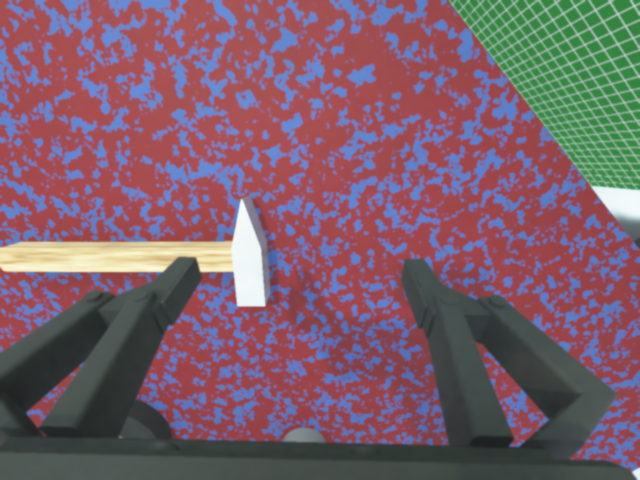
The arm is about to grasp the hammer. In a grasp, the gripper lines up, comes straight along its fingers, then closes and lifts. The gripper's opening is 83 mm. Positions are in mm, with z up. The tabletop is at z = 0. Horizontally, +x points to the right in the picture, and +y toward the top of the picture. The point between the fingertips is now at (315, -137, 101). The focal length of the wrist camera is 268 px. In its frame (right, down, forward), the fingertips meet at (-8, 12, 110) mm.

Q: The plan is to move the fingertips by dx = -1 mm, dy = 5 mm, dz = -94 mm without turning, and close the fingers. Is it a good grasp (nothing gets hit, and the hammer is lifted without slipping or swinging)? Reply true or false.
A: false

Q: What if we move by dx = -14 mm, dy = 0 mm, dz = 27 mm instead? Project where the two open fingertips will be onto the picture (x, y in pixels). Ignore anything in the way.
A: (119, 299) and (382, 302)

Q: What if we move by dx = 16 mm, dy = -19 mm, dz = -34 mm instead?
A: (261, 276) and (412, 277)

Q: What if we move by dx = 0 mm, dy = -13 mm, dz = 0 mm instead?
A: (202, 297) and (398, 299)

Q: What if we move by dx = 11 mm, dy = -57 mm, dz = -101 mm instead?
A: (276, 285) and (376, 287)
